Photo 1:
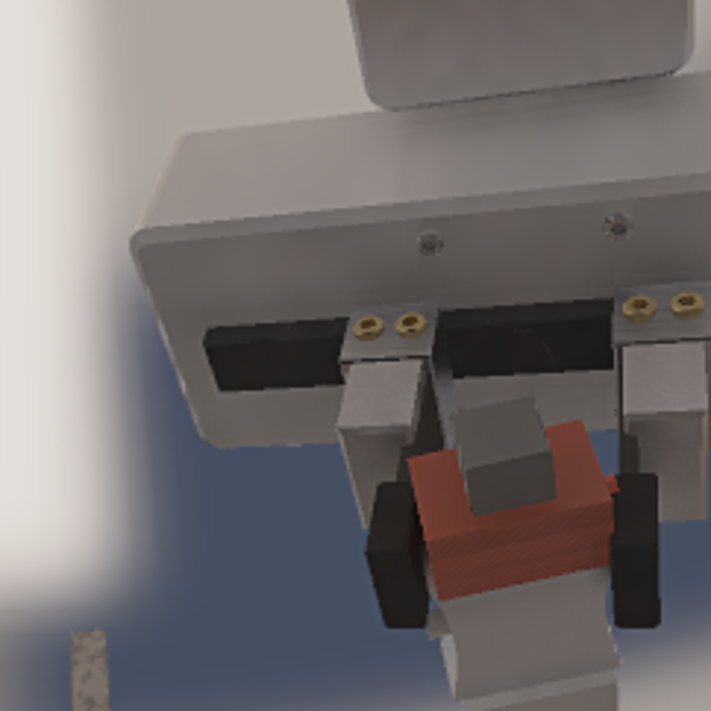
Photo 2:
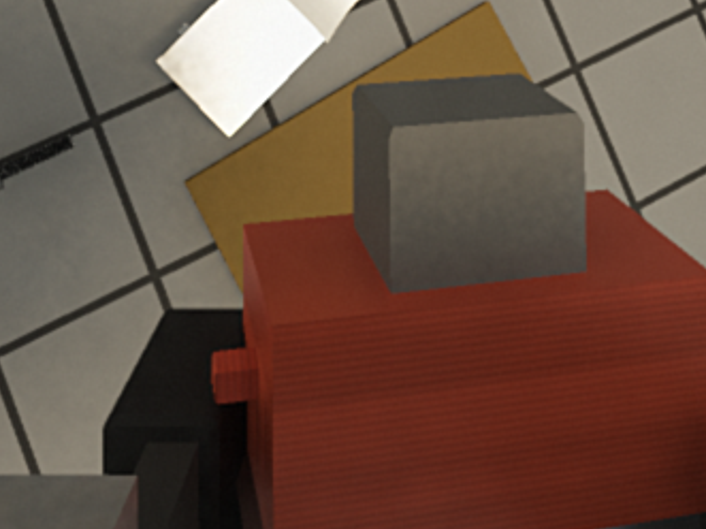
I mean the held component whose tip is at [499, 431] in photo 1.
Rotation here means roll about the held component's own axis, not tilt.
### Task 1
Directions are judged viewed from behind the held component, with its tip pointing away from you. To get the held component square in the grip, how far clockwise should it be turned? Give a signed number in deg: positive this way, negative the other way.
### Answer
-15.3
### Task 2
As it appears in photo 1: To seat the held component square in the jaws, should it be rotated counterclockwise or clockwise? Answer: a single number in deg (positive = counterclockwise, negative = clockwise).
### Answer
-15.3
